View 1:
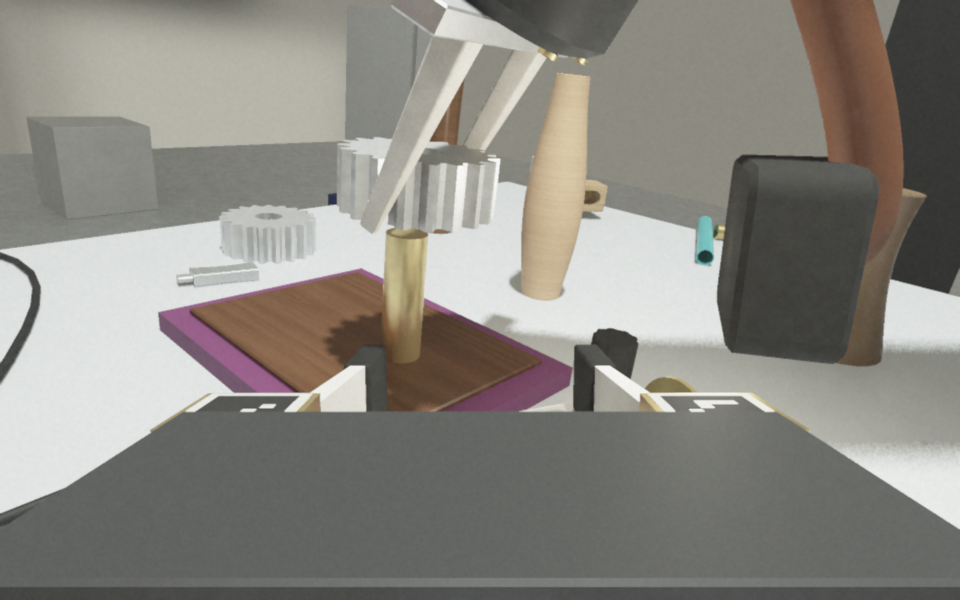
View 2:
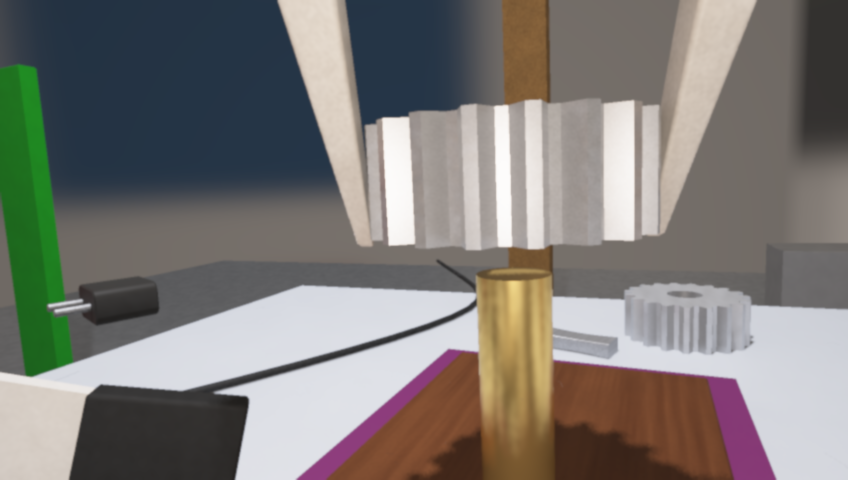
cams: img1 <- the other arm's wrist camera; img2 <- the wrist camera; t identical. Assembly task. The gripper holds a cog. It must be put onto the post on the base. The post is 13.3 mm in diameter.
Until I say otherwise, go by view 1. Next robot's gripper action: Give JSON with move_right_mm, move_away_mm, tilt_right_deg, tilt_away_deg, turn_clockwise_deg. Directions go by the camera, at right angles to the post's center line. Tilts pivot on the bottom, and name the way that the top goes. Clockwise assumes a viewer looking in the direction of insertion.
{"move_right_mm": -2.4, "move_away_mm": 2.3, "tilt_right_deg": 0, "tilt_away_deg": 0, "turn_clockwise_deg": 0}
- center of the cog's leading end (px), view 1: (416, 210)
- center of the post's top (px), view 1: (407, 233)
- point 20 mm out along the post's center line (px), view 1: (410, 168)
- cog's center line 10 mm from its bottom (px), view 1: (418, 177)
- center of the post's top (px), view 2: (513, 273)
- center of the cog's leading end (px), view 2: (508, 230)
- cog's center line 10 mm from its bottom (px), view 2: (507, 171)
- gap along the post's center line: 8.0 mm
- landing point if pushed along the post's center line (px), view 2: (509, 277)
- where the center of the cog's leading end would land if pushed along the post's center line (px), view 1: (414, 235)
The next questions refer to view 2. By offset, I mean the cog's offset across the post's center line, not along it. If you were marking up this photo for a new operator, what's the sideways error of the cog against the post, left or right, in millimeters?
Left, 0.6 mm
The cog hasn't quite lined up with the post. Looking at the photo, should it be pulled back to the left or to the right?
It should be pulled back to the right.
